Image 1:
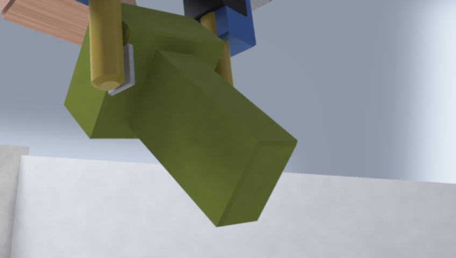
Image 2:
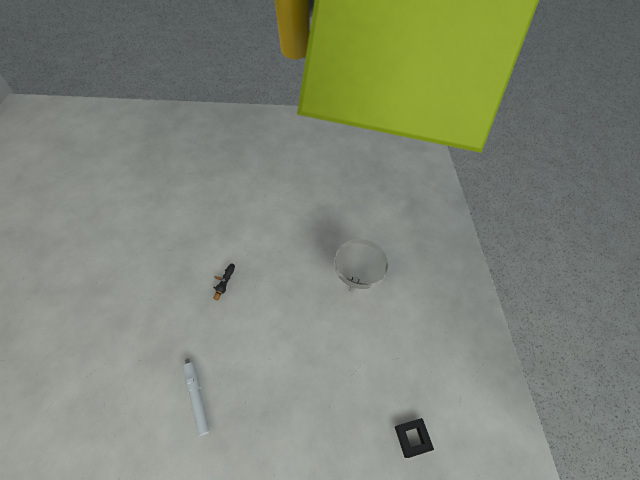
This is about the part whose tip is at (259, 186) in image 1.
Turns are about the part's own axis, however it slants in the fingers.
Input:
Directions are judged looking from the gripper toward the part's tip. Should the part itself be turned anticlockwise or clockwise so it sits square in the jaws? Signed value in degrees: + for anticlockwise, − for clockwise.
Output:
11.0
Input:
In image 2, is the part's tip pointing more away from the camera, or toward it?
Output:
Away
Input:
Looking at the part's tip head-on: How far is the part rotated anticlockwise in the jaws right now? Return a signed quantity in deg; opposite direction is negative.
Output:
11.0
